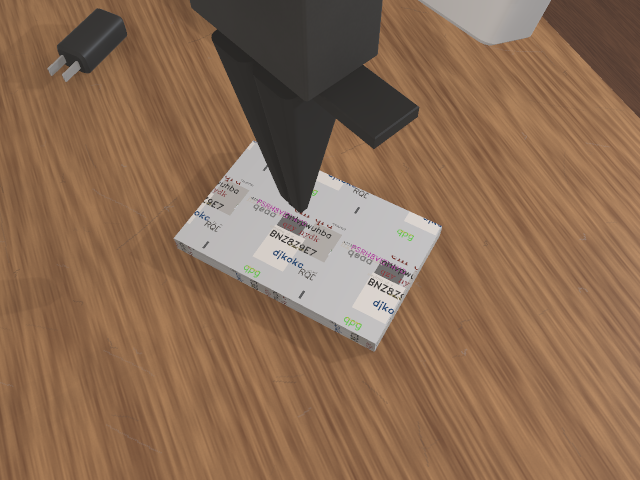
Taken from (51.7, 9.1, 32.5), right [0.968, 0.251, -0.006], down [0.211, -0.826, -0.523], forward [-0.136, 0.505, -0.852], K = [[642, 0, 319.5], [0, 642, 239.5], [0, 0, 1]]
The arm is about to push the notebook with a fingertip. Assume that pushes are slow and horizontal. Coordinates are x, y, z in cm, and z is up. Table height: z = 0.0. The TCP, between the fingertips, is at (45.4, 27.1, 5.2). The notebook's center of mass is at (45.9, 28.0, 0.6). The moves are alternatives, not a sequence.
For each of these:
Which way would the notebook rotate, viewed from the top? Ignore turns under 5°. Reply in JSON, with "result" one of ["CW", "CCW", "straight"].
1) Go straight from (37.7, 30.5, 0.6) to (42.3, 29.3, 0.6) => {"result": "straight"}
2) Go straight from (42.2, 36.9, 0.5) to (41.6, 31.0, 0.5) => {"result": "CCW"}
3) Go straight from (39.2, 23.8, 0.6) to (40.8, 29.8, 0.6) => {"result": "CW"}
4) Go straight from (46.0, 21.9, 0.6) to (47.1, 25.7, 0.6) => {"result": "CCW"}
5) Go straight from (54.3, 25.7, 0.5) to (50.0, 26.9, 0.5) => {"result": "straight"}
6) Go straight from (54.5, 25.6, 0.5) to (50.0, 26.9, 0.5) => {"result": "straight"}
